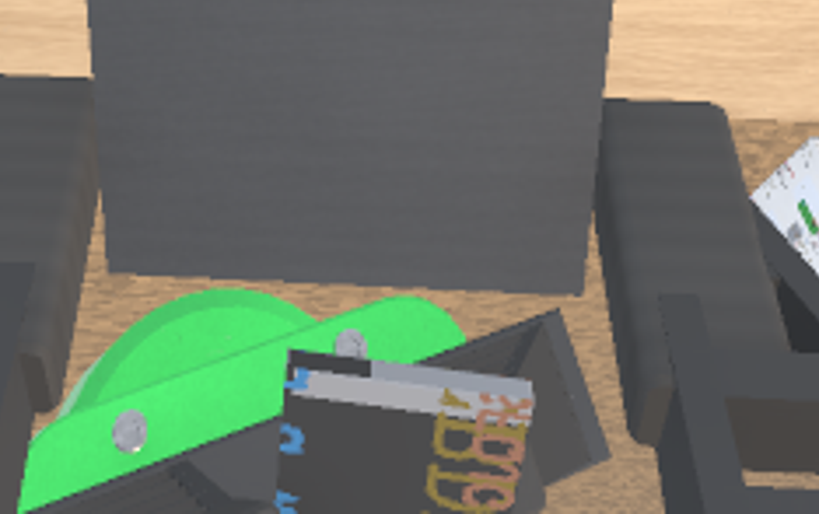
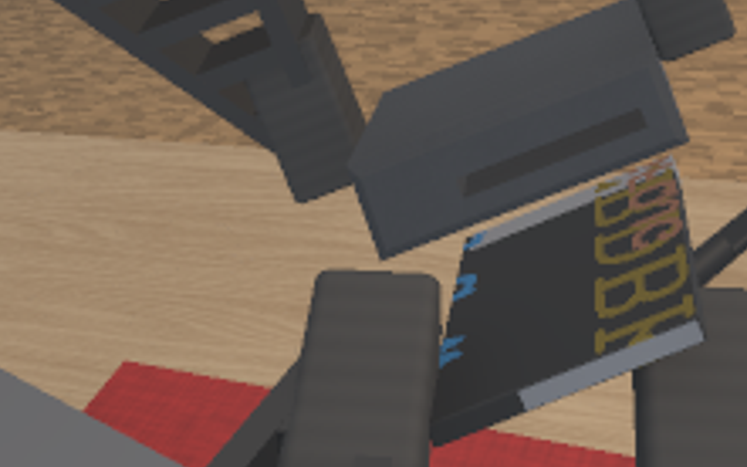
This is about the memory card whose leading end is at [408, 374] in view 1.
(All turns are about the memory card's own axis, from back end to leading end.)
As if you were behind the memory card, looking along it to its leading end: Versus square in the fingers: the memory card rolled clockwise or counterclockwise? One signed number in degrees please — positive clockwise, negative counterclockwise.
-25.3
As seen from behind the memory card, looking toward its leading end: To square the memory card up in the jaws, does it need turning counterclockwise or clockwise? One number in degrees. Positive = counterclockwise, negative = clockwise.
-25.3
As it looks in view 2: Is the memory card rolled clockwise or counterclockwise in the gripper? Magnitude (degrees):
counterclockwise, 25.3°
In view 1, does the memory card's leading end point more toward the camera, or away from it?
toward
